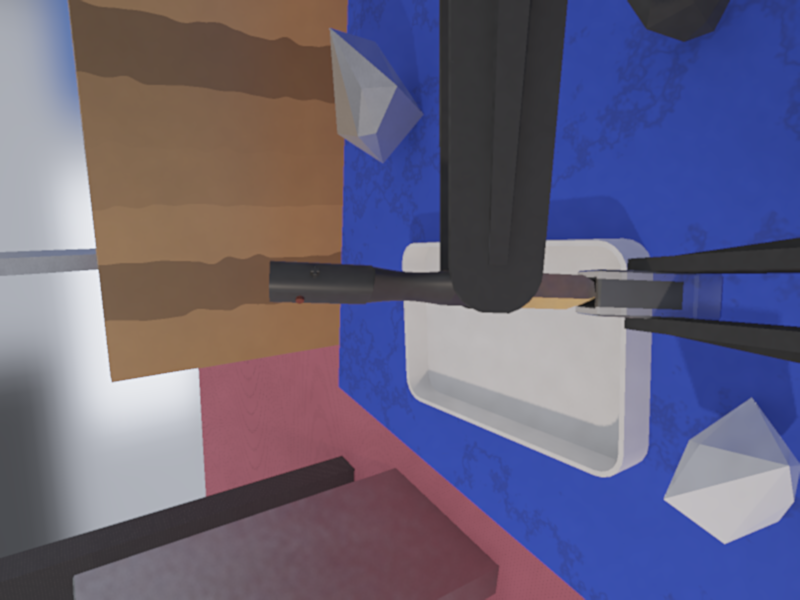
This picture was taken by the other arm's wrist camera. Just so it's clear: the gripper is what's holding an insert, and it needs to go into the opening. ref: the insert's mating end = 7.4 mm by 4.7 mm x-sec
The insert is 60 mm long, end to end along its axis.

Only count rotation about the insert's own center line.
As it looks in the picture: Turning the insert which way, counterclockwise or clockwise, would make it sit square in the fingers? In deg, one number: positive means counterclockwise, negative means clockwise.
-18
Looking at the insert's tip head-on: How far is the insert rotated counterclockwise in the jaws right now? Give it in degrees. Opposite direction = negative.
-18
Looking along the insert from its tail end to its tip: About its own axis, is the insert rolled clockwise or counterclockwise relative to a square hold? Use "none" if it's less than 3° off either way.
counterclockwise
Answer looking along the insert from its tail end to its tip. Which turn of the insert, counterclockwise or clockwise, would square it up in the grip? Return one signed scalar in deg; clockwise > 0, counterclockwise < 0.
18
